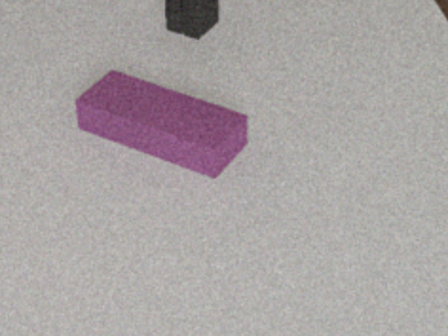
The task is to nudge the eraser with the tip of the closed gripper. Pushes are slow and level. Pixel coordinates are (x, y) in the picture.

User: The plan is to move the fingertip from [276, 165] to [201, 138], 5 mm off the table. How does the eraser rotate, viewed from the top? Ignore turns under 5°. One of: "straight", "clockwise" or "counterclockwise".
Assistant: straight

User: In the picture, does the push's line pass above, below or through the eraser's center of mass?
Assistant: Through it

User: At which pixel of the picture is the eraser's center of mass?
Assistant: [161, 122]

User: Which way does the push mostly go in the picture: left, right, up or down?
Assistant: left
